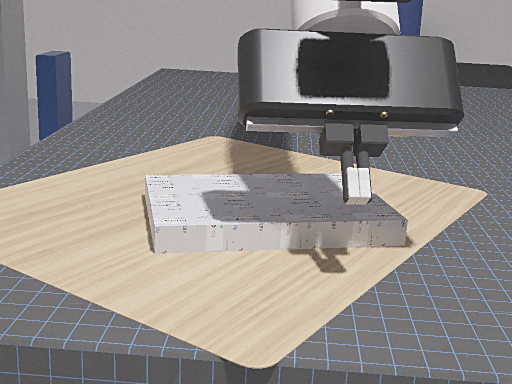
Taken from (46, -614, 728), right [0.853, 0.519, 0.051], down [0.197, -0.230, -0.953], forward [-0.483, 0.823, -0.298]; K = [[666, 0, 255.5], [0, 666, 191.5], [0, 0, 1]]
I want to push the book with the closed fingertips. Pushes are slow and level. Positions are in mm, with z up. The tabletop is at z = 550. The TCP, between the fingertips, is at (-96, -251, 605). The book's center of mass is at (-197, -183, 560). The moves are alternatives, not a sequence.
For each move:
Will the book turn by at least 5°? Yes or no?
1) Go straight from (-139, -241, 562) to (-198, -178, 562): No
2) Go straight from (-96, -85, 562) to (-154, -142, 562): No
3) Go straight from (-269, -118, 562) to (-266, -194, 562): Yes
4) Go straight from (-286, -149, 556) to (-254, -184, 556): Yes
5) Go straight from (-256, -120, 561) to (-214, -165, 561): No
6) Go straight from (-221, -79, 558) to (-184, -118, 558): Yes
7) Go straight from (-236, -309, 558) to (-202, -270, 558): Yes
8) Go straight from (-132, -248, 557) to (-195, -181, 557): No
